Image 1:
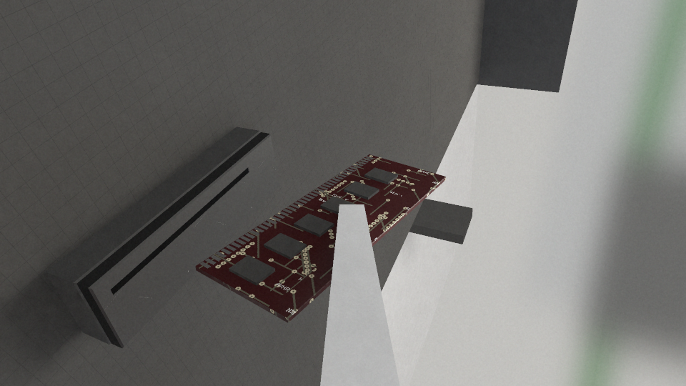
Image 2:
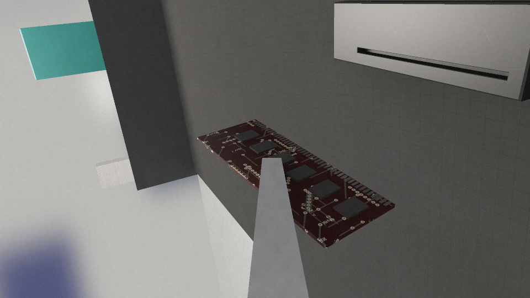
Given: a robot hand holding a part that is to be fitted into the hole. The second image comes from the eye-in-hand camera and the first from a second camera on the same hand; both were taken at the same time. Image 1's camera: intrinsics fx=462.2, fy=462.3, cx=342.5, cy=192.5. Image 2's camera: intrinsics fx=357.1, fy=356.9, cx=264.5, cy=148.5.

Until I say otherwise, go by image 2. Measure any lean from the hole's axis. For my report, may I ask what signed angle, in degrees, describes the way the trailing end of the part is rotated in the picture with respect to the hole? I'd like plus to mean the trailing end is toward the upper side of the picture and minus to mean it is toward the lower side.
-4°
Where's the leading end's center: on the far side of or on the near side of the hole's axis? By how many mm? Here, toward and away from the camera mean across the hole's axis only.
7.0 mm to the far side
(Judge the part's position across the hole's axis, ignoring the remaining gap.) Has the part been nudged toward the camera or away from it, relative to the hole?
Away from it
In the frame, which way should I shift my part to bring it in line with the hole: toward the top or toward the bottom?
top
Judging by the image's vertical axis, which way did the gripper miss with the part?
Down
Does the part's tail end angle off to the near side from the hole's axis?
yes
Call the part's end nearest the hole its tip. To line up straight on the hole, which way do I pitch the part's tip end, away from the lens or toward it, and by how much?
Toward the lens, 9°
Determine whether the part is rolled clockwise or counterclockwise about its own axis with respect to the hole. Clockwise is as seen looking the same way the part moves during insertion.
clockwise
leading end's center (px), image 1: (298, 201)
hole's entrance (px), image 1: (191, 221)
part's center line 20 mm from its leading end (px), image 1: (343, 218)
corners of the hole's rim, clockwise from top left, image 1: (112, 288), (247, 168), (248, 173), (115, 293)
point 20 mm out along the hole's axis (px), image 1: (225, 231)
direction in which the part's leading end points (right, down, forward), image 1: [-0.81, -0.29, 0.51]
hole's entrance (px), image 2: (416, 60)
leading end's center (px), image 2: (311, 154)
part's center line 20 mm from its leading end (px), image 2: (277, 168)
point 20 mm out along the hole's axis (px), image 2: (385, 66)
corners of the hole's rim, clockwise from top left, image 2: (358, 47), (505, 72), (504, 79), (358, 52)
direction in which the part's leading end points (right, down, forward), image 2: [0.81, -0.29, 0.50]
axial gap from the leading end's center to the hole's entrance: 67.0 mm
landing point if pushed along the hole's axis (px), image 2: (419, 124)
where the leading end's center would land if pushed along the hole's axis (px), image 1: (160, 169)
